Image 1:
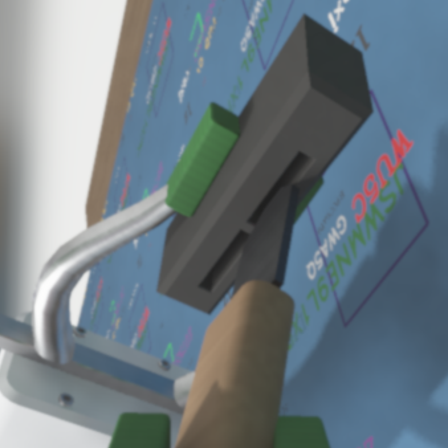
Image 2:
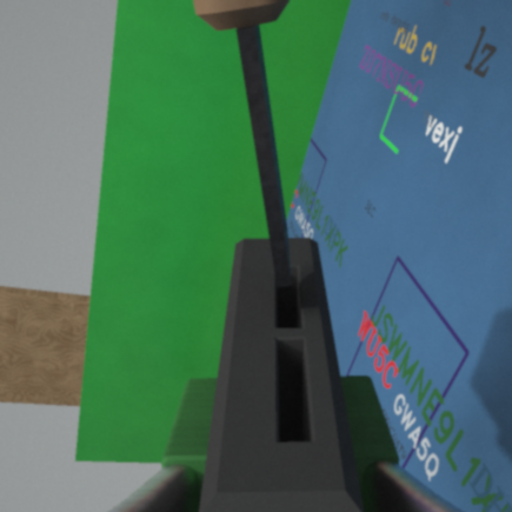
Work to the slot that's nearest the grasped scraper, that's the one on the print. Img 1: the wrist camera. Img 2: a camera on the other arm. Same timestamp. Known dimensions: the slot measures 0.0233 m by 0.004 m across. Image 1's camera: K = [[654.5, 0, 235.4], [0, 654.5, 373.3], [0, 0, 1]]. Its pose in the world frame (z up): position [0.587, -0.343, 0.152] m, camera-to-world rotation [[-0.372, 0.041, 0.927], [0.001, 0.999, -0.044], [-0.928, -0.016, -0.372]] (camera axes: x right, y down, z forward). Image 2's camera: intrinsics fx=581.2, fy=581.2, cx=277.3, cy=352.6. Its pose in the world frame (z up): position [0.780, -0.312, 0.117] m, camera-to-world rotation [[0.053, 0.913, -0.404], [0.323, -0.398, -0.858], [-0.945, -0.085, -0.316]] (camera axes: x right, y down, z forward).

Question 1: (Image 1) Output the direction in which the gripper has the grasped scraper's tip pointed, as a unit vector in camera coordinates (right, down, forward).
[0.16, -0.74, 0.66]

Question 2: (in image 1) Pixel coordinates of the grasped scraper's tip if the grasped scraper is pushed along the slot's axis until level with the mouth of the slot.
(274, 198)

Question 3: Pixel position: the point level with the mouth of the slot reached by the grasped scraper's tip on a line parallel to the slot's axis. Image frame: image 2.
(289, 299)

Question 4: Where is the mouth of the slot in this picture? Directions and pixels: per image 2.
(288, 293)

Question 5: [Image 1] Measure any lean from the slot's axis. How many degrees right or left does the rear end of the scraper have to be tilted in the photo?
7° right.

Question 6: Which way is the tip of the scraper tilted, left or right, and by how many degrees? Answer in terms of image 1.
Right, 7 degrees

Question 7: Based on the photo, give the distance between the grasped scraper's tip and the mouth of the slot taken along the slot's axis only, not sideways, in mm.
0.3 mm

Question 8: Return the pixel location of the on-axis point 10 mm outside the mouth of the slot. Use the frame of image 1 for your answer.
(279, 217)

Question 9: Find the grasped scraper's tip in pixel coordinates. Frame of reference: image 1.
(274, 199)

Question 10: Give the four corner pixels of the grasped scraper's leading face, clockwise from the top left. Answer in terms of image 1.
(281, 187), (284, 189), (268, 211), (264, 209)

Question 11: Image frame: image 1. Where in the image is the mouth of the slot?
(279, 192)

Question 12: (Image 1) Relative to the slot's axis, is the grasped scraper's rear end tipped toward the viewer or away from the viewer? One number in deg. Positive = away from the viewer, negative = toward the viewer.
-3

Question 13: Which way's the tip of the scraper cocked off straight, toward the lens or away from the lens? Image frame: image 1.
Away

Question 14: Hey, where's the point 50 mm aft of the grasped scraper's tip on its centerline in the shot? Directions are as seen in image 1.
(244, 342)

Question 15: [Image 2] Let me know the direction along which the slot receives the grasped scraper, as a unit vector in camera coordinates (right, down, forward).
[0.01, 0.84, 0.55]

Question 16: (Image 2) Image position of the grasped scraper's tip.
(289, 297)

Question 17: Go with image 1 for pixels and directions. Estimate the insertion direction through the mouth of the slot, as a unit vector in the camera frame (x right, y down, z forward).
[0.04, -0.77, 0.64]

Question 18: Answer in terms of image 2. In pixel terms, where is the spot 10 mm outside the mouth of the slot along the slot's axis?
(288, 238)

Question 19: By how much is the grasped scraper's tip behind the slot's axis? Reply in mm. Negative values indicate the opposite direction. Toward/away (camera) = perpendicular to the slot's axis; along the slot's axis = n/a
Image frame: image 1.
1.9

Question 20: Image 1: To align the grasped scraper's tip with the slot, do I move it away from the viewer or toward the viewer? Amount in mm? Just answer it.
toward, 1.9 mm
